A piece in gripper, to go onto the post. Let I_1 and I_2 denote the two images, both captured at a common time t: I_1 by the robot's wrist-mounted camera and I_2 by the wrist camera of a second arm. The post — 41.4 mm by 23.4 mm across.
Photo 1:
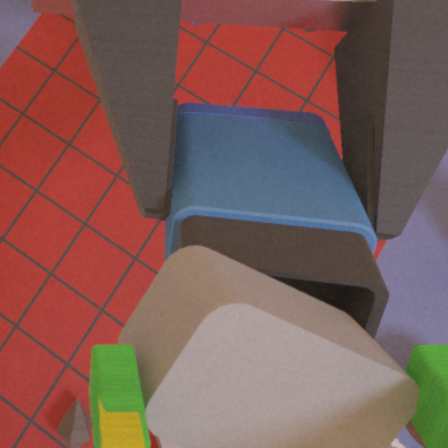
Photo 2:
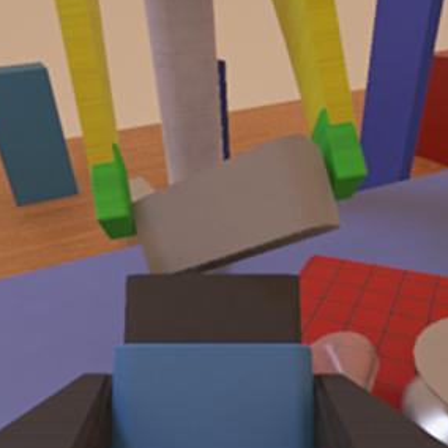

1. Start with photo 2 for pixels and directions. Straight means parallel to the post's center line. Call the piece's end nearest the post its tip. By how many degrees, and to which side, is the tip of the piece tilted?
16° to the right

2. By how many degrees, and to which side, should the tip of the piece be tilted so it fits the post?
16° to the left

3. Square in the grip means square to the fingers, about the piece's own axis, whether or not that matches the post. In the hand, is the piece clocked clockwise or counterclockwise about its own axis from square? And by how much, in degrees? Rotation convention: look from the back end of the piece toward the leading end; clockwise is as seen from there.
28 degrees clockwise

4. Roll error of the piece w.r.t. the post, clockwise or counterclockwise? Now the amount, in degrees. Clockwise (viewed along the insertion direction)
28 degrees clockwise

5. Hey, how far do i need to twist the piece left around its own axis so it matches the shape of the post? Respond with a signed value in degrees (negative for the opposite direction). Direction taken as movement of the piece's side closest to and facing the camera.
-28

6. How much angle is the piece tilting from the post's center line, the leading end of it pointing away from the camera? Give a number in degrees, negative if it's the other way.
13
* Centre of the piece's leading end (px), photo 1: [238, 337]
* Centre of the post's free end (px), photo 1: [276, 313]
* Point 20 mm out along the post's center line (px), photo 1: [292, 392]
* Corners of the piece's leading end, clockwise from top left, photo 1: [181, 234], [366, 321], [289, 427], [106, 352]
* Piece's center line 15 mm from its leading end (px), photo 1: [272, 387]
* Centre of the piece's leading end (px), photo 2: [246, 255]
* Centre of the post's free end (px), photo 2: [212, 286]
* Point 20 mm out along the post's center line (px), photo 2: [212, 212]
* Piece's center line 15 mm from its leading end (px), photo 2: [230, 198]
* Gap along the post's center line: 8.2 mm
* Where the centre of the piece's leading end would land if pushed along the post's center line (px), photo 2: [246, 286]
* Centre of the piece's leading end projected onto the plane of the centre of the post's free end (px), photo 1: [234, 307]
